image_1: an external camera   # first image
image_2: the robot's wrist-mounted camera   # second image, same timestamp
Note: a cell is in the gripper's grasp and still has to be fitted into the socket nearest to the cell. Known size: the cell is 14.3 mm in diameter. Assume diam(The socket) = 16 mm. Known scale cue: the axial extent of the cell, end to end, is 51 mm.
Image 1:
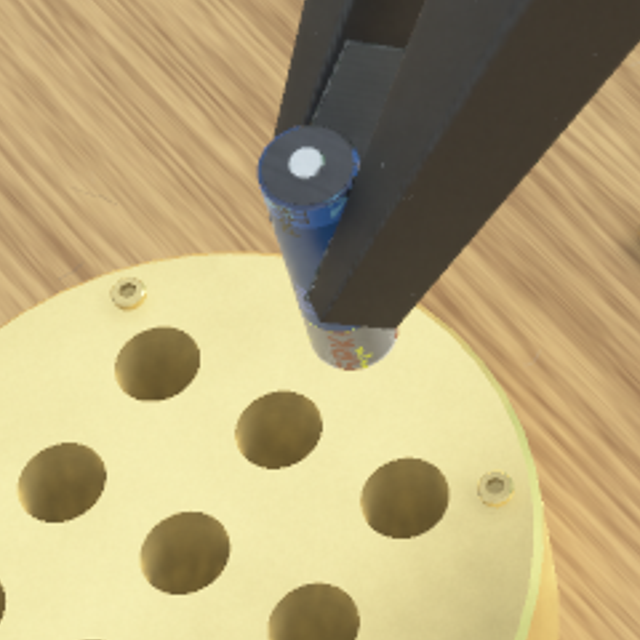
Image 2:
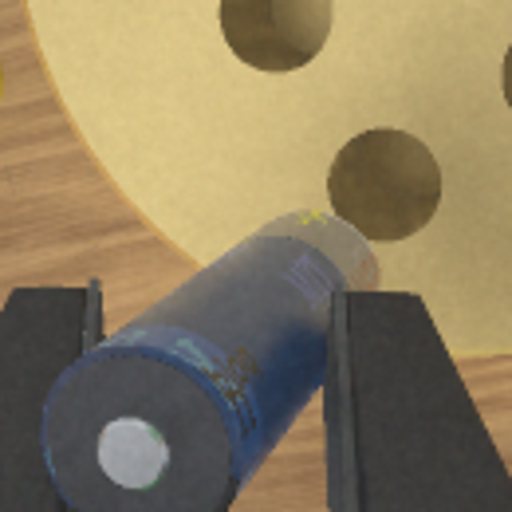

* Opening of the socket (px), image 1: (404, 497)
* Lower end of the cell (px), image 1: (354, 331)
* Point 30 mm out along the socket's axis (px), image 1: (381, 418)
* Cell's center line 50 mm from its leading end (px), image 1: (307, 165)
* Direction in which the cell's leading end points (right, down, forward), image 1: [0.00, 0.54, 0.84]
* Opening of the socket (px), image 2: (384, 185)
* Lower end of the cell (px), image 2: (310, 280)
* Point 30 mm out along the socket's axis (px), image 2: (351, 226)
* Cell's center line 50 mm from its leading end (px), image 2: (137, 449)
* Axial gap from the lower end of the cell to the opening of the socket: 58.9 mm
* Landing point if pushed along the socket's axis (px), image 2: (386, 184)
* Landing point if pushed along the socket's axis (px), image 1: (403, 497)

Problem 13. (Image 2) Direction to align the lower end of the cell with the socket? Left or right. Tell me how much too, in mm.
Left, 0.3 mm

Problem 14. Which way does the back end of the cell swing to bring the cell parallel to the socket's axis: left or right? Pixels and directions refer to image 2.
Right

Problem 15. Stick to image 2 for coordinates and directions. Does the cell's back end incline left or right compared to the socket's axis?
Left
